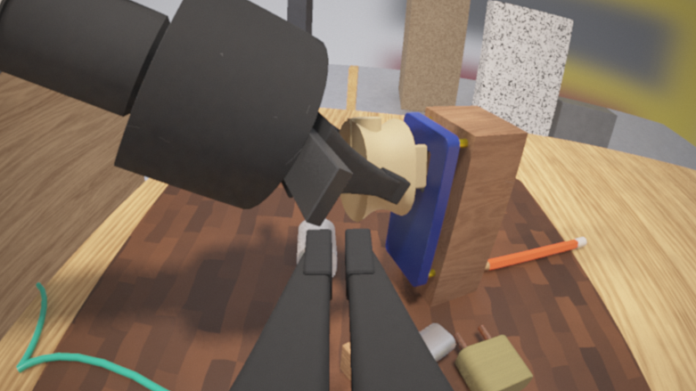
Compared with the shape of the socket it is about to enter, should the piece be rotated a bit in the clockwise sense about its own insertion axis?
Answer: Yes
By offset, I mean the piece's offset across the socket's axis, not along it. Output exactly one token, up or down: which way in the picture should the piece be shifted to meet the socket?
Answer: down
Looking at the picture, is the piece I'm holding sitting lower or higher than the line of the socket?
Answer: higher
